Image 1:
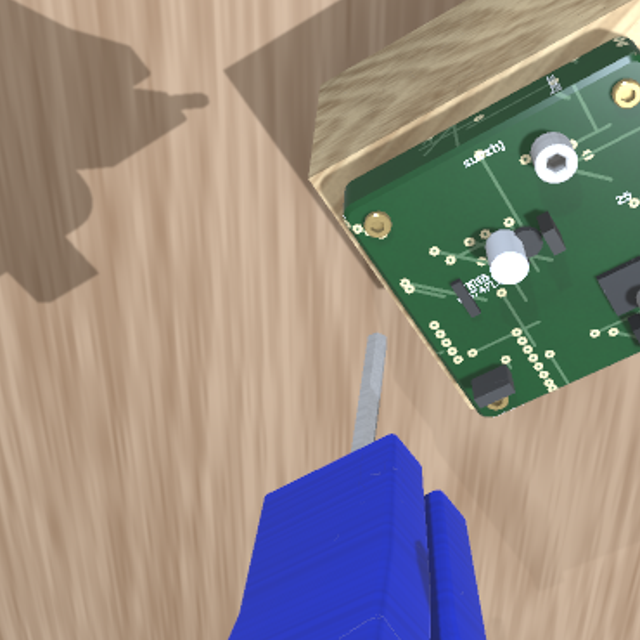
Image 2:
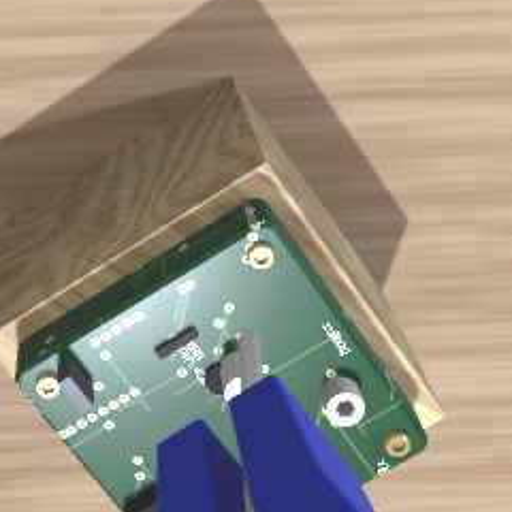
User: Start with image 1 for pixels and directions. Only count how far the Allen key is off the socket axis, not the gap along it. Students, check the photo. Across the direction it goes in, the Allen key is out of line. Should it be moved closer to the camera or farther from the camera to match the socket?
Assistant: Closer

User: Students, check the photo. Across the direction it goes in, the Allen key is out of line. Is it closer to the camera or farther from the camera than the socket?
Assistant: Farther

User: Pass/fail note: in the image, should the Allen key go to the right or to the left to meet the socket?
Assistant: To the right

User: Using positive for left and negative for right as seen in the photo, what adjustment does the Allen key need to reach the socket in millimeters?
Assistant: -34 mm

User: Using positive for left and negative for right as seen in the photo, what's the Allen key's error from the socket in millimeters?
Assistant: +34 mm

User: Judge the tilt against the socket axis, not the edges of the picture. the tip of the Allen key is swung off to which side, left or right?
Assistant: right

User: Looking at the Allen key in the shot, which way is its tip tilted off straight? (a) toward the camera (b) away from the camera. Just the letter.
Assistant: a

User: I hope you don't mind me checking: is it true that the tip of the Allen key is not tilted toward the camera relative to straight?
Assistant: No

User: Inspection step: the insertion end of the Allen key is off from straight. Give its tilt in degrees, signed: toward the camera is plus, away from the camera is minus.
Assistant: 5.4°
